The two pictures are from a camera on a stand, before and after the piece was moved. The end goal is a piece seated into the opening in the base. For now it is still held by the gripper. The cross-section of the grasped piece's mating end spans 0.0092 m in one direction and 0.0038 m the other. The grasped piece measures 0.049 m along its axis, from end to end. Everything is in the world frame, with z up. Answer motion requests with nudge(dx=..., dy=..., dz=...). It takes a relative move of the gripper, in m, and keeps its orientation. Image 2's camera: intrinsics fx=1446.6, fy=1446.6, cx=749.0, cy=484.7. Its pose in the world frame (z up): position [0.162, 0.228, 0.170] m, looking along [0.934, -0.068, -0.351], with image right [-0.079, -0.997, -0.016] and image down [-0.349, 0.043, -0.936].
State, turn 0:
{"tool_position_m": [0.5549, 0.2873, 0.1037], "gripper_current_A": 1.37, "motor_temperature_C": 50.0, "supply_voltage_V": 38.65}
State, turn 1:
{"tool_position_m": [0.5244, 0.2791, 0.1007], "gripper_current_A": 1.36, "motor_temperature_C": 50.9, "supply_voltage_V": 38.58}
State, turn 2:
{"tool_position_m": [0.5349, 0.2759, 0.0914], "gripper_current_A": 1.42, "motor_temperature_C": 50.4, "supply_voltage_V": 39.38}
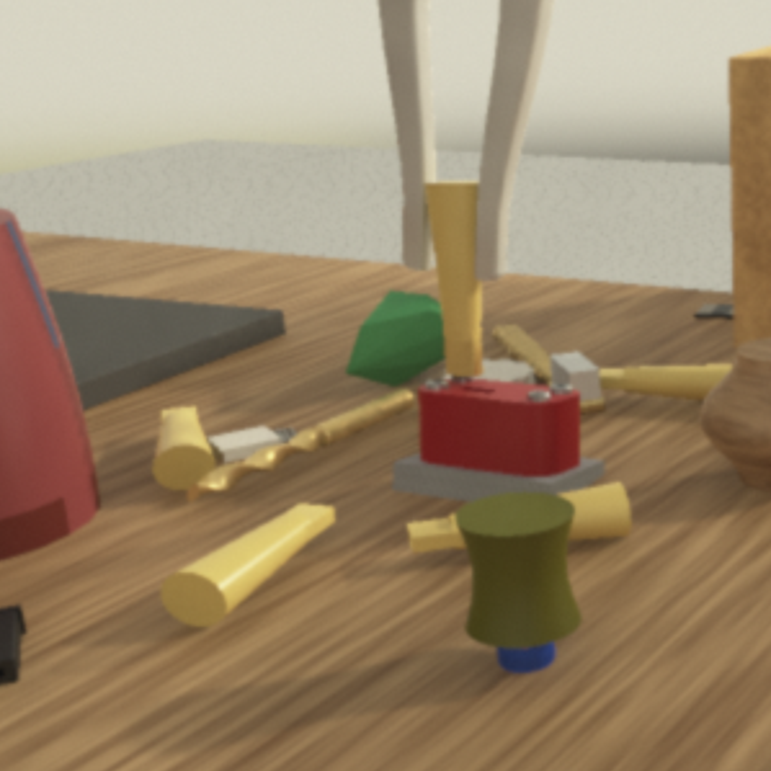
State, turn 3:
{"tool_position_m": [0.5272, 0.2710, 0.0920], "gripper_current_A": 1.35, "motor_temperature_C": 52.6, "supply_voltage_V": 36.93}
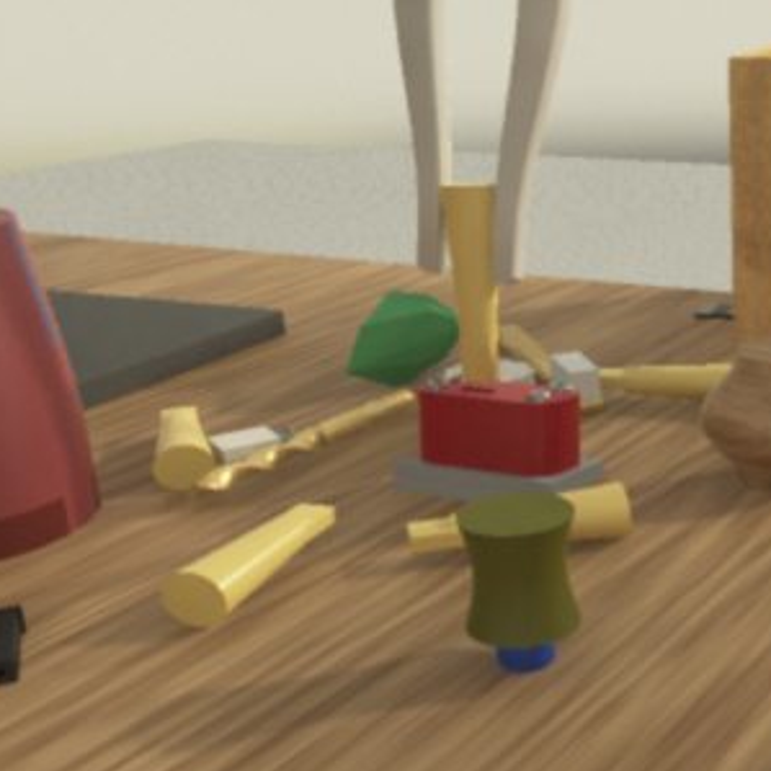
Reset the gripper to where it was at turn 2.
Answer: nudge(dx=0.0077, dy=0.0049, dz=-0.0006)
